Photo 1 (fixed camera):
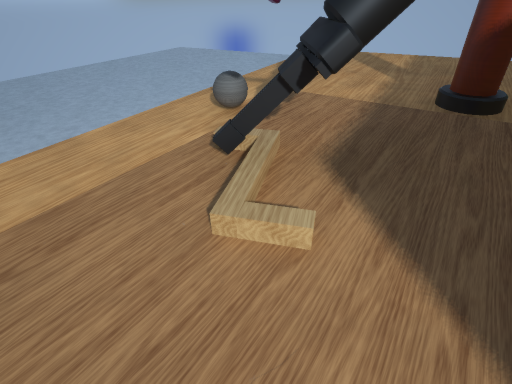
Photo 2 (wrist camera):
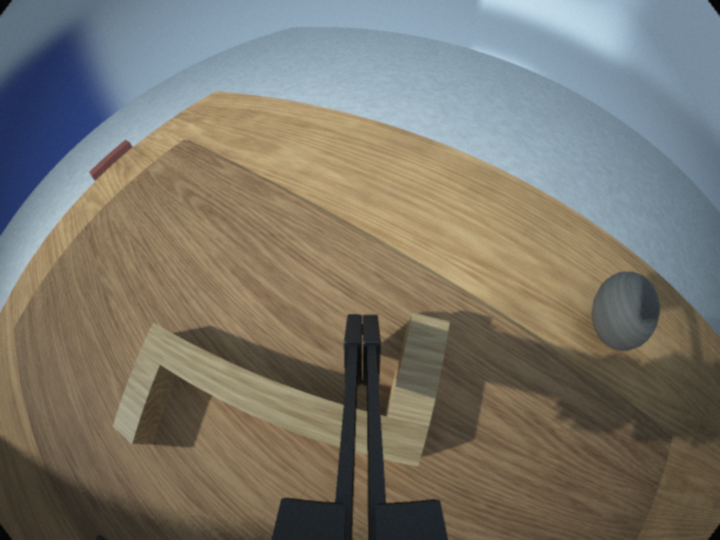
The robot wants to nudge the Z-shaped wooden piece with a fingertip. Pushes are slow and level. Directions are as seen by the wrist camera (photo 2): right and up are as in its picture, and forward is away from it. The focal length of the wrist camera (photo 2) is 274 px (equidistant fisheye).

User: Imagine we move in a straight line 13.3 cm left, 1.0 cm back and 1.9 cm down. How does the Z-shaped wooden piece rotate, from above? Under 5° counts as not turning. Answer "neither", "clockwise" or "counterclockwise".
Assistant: counterclockwise
